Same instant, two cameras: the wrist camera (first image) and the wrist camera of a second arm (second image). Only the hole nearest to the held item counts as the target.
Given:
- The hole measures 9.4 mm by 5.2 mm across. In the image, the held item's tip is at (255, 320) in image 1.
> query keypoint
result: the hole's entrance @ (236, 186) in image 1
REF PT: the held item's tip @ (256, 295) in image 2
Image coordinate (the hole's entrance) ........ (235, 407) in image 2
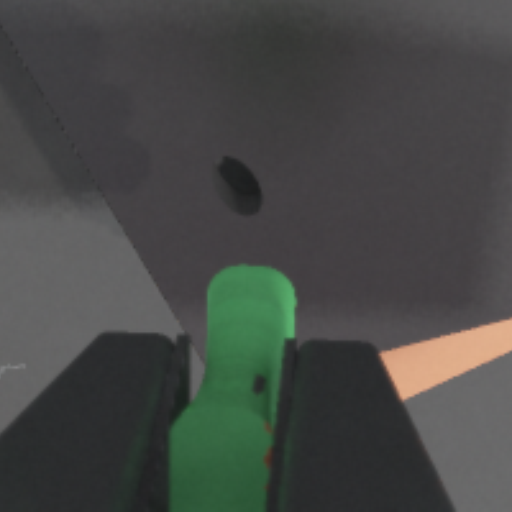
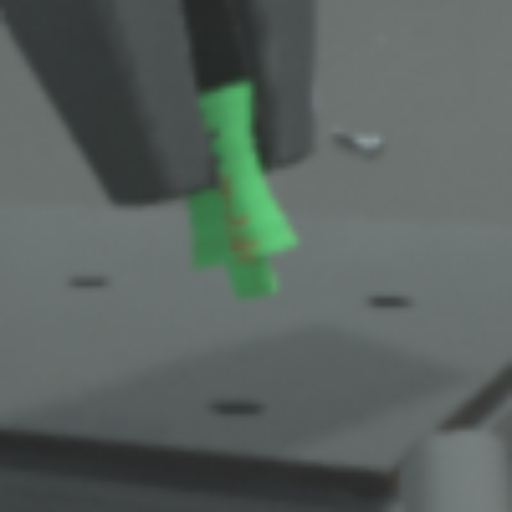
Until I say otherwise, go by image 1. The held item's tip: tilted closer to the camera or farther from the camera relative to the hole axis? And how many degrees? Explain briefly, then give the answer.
If it were straight, the held item would be seen about 47° from end-on
It's seen about 32° from end-on
Its rear end leans 47 - 32 = 15° closer to the camera, so its tip points farther from the camera
Answer: farther, 15°
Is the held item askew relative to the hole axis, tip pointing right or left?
right
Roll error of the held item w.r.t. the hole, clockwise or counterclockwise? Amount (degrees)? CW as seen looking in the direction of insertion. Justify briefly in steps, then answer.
Across its tip, its midline runs from (236, 319) to (275, 320)
Matched to the hole, that would run from (237, 325) to (273, 314)
So it's rolled about 22° clockwise
Answer: clockwise, 22°
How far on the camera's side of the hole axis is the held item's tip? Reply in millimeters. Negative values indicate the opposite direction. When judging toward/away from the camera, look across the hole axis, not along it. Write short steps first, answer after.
Image 1: tip at (255, 320), hole at (236, 186)
Image 2: tip at (256, 295), hole at (235, 407)
Let g be the gap along the axis, d the offset away from image 1's camera, and s the offset to the right in image 1
s ≈ 3.6 mm
In image 1 it looks 13.5 mm out along the axis: 0.67 g + 0.75 d - 0.01 s = 13.5
In image 2 it looks 15.5 mm out along the axis: 0.94 g - 0.3 d + 0.17 s = 15.5
Solving: g = 16.8 mm, d = 3.0 mm
Answer: -3.0
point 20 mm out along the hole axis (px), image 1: (220, 319)
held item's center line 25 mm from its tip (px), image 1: (226, 477)
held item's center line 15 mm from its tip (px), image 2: (225, 193)
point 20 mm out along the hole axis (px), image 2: (220, 275)
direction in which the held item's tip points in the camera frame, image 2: [0.28, 0.95, 0.11]
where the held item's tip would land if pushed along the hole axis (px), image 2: (268, 406)
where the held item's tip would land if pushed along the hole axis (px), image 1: (265, 209)
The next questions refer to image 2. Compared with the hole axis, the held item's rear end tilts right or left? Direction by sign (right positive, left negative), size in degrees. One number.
-11
